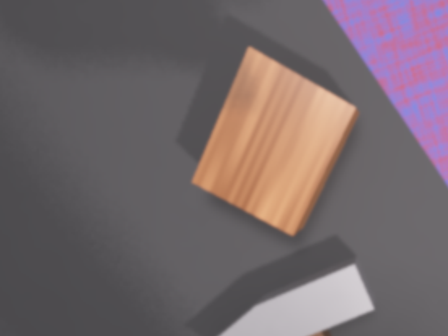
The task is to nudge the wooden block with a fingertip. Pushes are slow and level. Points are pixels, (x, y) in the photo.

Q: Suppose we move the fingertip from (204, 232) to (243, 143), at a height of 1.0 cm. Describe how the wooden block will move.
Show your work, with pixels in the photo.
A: In the photo, it goes mostly up.
The center of mass is at (279, 146).
The push's line passes left of the center of mass.
Pushing up, left of the center of mass, turns it clockwise.
Answer: It slides, and turns clockwise by about 25° (seen from above).
